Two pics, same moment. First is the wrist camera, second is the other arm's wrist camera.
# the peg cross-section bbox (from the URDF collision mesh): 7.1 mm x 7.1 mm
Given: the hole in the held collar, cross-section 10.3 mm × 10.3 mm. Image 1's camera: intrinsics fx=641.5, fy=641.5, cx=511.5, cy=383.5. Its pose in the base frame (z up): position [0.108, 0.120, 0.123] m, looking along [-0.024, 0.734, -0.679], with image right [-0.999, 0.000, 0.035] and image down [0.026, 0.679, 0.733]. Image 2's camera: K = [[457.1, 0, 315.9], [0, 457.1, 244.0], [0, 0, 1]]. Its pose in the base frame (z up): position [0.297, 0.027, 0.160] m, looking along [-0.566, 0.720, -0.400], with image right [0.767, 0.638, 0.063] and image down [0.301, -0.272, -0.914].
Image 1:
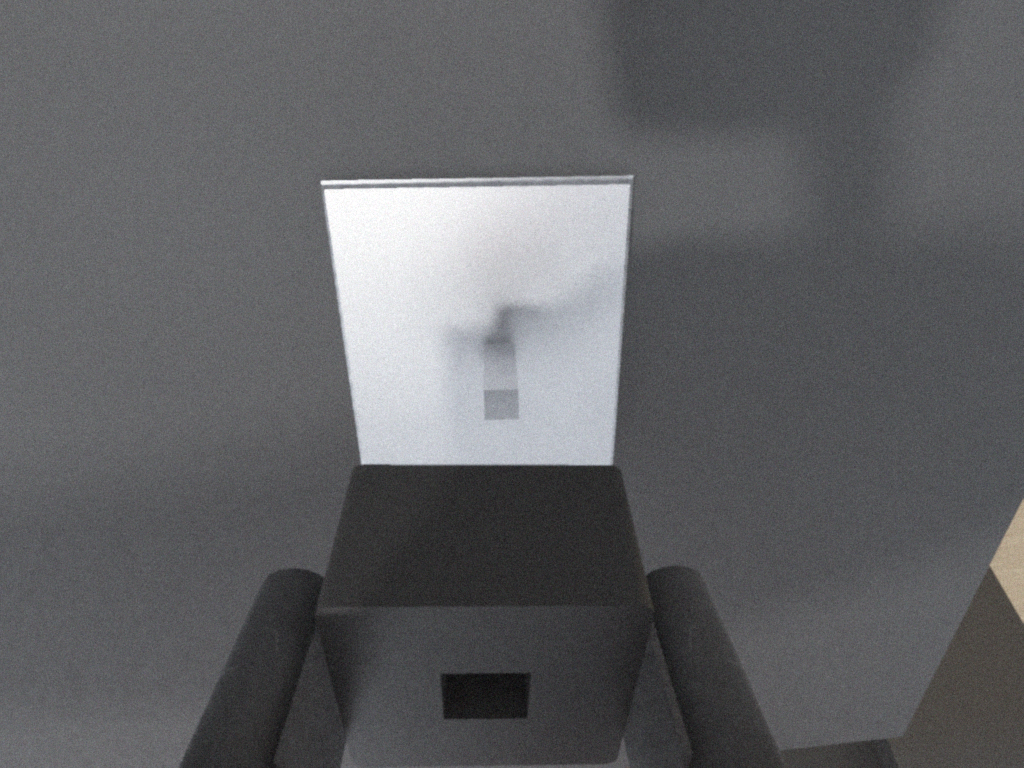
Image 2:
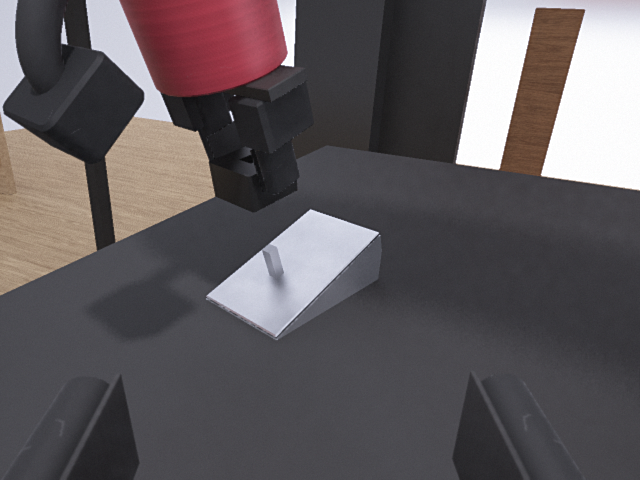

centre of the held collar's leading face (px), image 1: (487, 552)
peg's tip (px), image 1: (501, 404)
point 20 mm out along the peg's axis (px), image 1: (503, 460)
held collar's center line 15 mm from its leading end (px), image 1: (486, 647)
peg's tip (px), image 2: (269, 248)
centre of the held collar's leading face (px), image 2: (256, 193)
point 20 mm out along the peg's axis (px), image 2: (262, 223)
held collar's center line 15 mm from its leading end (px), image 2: (253, 169)
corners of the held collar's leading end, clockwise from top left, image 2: (213, 196), (258, 175), (299, 189), (254, 213)
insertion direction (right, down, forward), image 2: [0.16, 0.77, 0.62]
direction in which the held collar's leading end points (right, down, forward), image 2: [0.06, 0.84, 0.54]
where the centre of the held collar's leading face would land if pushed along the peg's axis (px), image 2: (272, 249)
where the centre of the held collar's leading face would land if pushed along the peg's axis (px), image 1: (487, 405)
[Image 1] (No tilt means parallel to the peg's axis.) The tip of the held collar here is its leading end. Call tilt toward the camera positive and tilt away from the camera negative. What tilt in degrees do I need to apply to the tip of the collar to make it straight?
-8°
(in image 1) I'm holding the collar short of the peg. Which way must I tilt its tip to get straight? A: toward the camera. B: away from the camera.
B
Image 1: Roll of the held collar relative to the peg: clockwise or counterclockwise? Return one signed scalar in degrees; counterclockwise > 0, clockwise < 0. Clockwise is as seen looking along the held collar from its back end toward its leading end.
-2
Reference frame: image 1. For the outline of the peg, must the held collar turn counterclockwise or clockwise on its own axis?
counterclockwise
